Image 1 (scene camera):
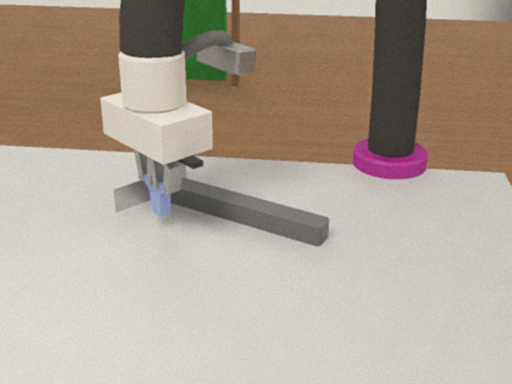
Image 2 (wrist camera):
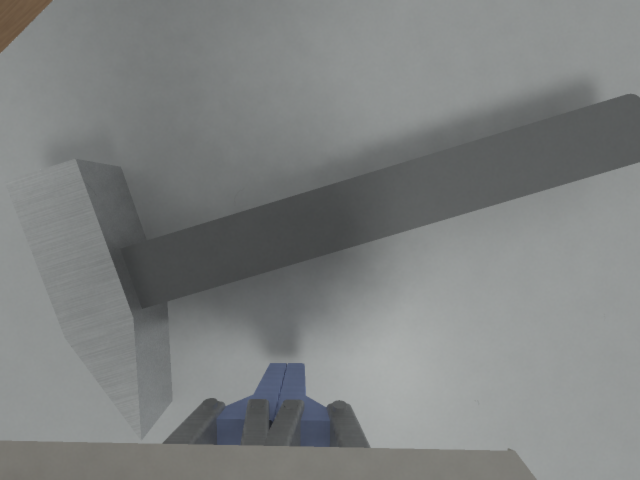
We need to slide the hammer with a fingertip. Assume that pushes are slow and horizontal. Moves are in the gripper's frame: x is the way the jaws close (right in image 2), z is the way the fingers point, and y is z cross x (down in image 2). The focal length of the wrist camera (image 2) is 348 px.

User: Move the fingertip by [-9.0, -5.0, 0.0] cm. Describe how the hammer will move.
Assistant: It slides, and turns clockwise by about 20° (seen from above).

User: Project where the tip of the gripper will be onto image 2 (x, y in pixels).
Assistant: [61, 254]

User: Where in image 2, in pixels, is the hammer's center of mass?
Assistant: [135, 268]
